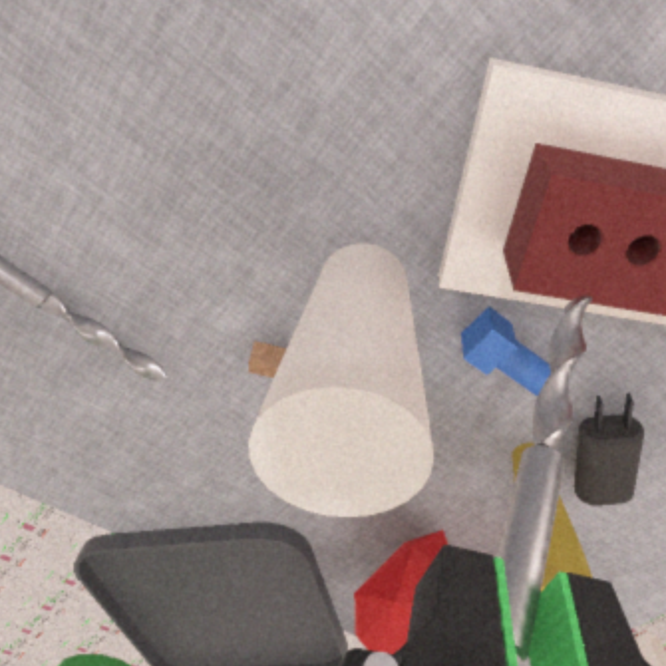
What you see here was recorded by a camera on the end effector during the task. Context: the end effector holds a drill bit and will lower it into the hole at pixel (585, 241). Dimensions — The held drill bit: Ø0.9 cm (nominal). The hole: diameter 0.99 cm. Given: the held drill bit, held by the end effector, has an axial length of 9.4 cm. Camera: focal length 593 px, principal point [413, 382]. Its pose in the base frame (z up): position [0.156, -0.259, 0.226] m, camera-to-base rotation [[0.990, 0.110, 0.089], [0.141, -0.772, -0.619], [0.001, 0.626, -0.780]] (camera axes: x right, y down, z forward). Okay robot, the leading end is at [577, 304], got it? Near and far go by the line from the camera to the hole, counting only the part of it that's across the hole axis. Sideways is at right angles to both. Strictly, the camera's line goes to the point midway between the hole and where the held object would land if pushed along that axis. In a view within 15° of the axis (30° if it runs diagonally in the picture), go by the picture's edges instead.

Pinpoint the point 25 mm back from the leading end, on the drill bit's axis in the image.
[563, 369]
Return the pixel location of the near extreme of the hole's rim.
[579, 227]
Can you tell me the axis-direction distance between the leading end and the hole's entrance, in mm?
27.6
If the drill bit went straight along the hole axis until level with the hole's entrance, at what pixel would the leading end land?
[557, 256]
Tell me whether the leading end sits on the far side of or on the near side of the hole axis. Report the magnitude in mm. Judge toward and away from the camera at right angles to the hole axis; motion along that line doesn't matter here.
0.7 mm to the far side
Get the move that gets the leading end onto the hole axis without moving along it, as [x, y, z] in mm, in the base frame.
[6.6, 6.1, 0.0]
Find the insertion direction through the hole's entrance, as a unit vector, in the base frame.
[0.00, 0.00, -1.00]
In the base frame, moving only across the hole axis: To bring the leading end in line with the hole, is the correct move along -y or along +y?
+y
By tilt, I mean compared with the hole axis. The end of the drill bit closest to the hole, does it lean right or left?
It leans right.
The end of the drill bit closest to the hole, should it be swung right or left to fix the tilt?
It should be swung left.
